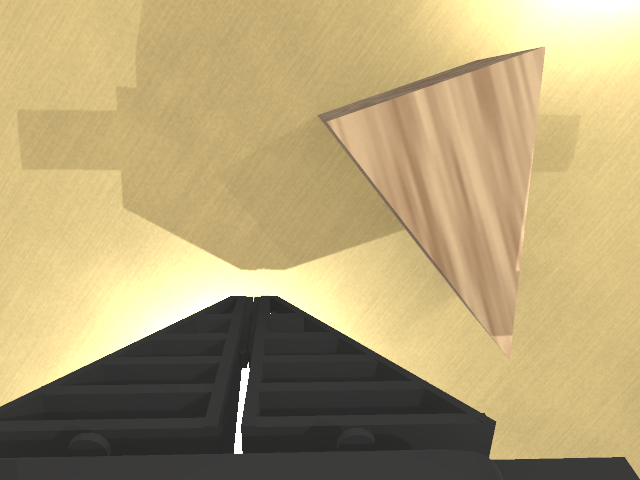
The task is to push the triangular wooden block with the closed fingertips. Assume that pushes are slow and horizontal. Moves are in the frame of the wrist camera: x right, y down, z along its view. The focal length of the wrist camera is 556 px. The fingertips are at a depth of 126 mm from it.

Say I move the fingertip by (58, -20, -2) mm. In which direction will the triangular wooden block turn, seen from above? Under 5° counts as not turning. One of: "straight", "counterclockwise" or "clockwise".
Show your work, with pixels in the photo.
The push goes from (254, 303) to (511, 213).
In the photo, it goes mostly right.
The center of mass is at (436, 171). Projected to the push's height, it's at (427, 166).
The push's line passes below the center of mass.
Pushing right, below the center of mass, turns it counterclockwise.
Answer: counterclockwise
